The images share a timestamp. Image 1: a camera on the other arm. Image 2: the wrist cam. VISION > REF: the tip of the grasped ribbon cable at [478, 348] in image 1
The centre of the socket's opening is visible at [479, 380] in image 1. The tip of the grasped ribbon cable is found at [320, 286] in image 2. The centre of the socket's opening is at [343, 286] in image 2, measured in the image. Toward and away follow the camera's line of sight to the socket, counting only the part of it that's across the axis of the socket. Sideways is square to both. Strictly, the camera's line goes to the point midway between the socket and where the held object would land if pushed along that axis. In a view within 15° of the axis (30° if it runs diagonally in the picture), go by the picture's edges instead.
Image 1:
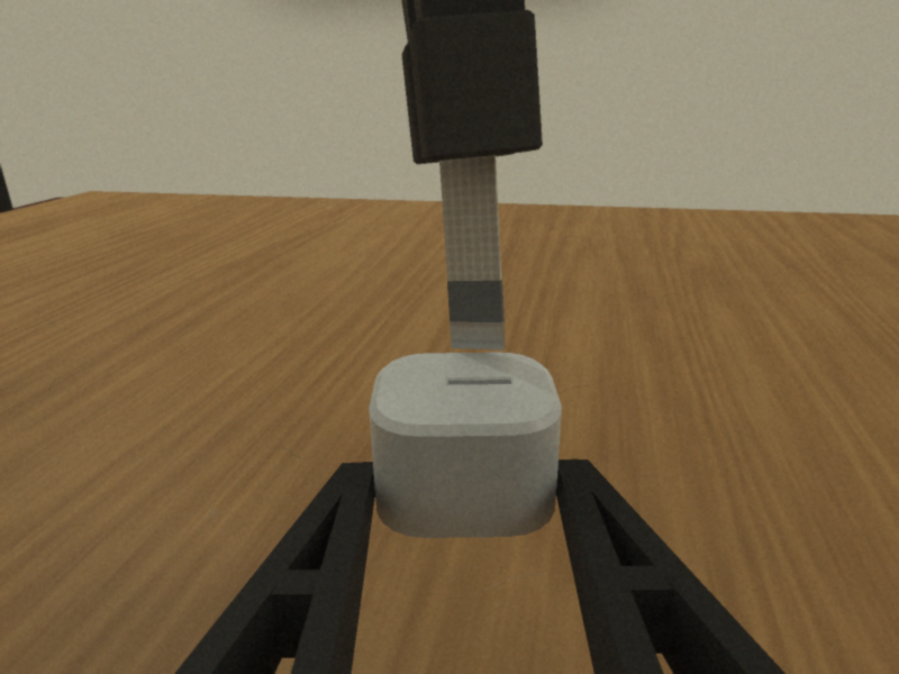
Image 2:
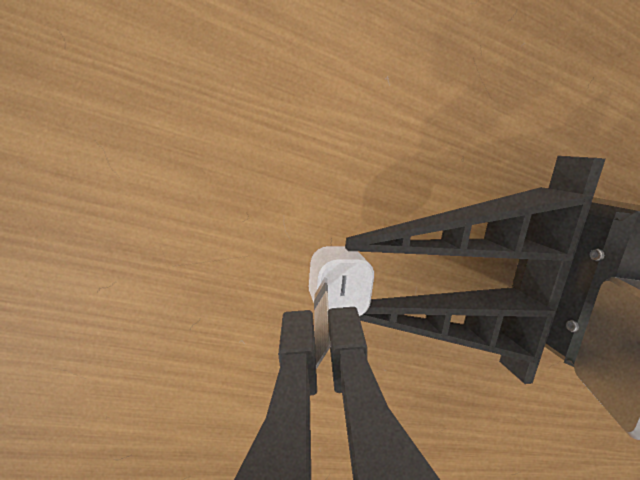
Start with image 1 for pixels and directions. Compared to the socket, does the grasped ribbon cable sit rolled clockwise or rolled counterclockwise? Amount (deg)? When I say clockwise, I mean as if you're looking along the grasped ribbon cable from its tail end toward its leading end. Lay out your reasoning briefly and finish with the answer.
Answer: Across its leading end, its midline runs from [452, 347] to [504, 349]
Matched to the socket, that would run from [450, 349] to [505, 346]
So it's rolled about 22° clockwise
Final answer: 22° clockwise
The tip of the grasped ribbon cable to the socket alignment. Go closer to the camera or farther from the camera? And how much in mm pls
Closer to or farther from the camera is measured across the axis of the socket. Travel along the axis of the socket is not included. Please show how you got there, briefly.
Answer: Image 1: leading end at [478, 348], socket at [479, 380]
Image 2: leading end at [320, 286], socket at [343, 286]
Let g be the gap along the axis, d the offset away from image 1's camera, and s the offset to the right in image 1
s ≈ -0.2 mm
In image 1 it looks 4.7 mm out along the axis: 0.89 g + 0.46 d = 4.7
In image 2 it looks -4.3 mm out along the axis: 0.51 g - 0.53 d - 0.68 s = -4.3
Solving: g = 0.6 mm, d = 9.0 mm
Final answer: 9.0 mm closer
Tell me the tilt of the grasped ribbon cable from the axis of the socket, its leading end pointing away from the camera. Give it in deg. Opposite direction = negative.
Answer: -11
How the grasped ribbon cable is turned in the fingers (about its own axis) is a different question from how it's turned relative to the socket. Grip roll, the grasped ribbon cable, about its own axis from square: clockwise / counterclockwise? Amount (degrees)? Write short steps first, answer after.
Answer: Across its leading end, its midline runs from [452, 347] to [504, 349]
Square in the fingers, that would run from [451, 350] to [505, 345]
So it's rolled about 31° clockwise
Final answer: 31° clockwise
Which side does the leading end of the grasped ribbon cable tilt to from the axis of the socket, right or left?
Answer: right
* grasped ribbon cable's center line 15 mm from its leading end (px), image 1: [472, 245]
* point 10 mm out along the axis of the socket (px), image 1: [479, 310]
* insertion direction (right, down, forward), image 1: [0.01, 0.92, 0.39]
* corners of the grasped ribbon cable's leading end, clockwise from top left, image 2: [324, 277], [327, 278], [316, 295], [314, 294]
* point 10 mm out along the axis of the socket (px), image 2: [351, 298]
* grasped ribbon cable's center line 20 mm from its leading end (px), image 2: [321, 318]
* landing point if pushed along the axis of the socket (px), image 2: [320, 285]
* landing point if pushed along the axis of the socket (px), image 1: [478, 352]
